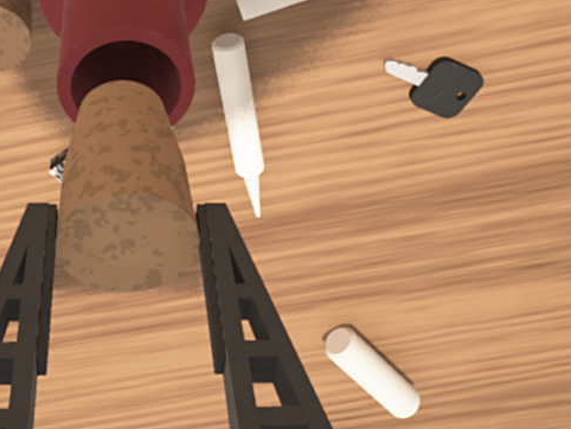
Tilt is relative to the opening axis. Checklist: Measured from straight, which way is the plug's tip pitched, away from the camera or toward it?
The tip is pitched 3° toward the camera.

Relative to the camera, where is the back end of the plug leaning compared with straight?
Away from the camera

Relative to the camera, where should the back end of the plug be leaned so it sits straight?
Toward the camera

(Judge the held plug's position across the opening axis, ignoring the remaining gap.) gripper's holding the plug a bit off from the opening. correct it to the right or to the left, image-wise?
to the right

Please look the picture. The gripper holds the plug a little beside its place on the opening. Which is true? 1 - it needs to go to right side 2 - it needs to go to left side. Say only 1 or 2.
1

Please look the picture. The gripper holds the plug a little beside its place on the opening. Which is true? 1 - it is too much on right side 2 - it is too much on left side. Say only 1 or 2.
2
